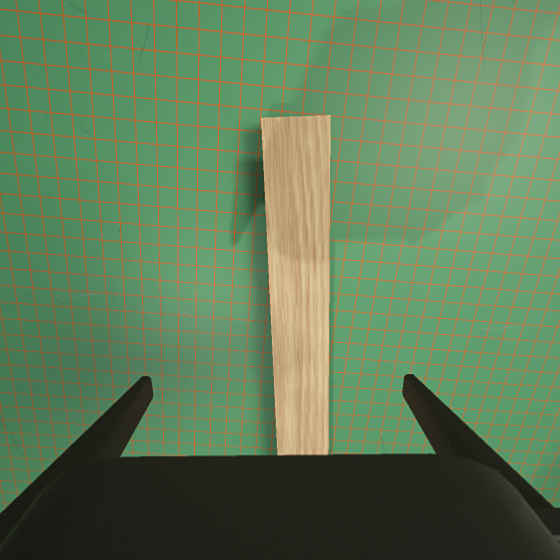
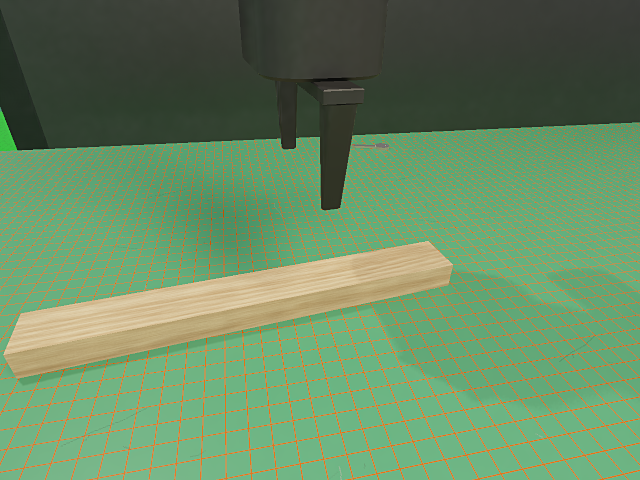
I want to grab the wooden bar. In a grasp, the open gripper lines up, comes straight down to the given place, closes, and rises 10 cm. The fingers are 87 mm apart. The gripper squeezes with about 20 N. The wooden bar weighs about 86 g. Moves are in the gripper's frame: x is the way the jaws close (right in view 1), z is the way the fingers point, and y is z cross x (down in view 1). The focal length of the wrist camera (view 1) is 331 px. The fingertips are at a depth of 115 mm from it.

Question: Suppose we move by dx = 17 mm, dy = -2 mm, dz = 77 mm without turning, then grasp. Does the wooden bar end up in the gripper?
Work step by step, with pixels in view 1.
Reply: Open fingertips: (231, 302) and (384, 301)
Their height above the table: 6 mm
Way in: clear.
The fingers overlap it by 12 mm from their tips.
Width at the pads: 31 mm
Once gripped, the pads press on it head-on.
Weight: about 86 g
Center of mass: (300, 360), 35 mm horizontally from the middle of where it's gripped
The pads can hold that.
Answer: Yes.

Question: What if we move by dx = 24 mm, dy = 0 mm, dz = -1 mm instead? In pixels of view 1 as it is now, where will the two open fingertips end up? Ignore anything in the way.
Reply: (219, 388) and (472, 385)

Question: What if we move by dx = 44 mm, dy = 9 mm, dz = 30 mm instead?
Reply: (278, 362) and (474, 361)

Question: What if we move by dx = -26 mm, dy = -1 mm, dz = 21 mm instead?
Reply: (106, 353) and (320, 351)

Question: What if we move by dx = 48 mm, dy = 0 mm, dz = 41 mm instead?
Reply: (287, 332) and (473, 331)
